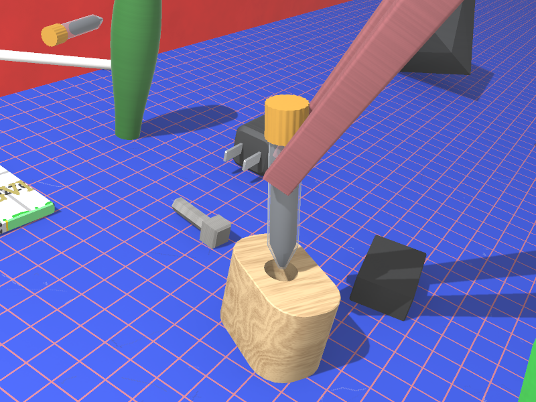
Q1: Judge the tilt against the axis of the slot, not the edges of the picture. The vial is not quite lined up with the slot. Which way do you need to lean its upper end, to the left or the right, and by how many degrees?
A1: To the right, 10.3°

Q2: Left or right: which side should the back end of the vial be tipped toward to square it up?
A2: Right

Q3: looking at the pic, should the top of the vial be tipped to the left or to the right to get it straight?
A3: right

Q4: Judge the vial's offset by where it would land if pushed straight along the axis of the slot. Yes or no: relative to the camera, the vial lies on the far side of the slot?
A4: Yes

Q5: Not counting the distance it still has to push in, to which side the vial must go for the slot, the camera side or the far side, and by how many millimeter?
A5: To the camera side, 1.4 mm.

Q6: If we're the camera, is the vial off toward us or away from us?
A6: away from us
